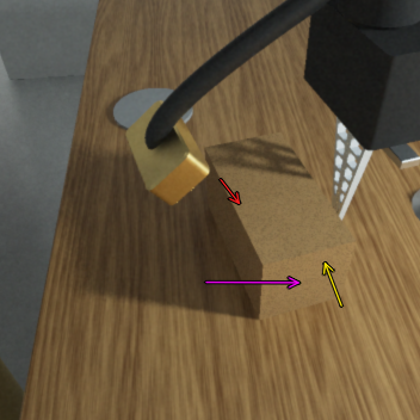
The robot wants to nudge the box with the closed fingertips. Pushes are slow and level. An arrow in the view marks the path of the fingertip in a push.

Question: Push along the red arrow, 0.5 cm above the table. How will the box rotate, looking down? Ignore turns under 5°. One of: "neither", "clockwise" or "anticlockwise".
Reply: neither
